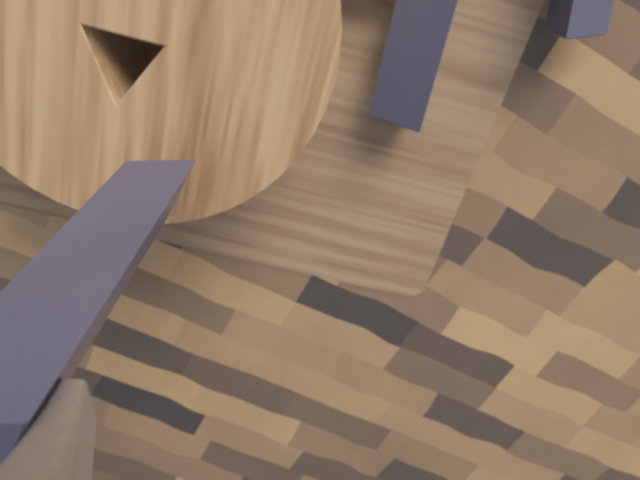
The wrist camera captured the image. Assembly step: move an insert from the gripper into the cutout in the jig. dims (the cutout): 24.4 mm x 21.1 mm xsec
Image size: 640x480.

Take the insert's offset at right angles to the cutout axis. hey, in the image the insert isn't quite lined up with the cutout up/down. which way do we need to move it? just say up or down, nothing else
up

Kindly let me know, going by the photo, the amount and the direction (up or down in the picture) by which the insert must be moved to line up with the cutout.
Up, 35.2 mm

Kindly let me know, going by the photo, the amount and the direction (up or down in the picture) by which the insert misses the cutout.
Down, 35.2 mm

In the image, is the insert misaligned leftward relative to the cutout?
No

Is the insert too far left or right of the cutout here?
right

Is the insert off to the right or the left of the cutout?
It's off to the right.

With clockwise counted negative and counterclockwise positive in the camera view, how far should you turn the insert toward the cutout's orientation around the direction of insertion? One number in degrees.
-15°

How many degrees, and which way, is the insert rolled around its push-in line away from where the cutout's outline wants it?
15° counterclockwise.
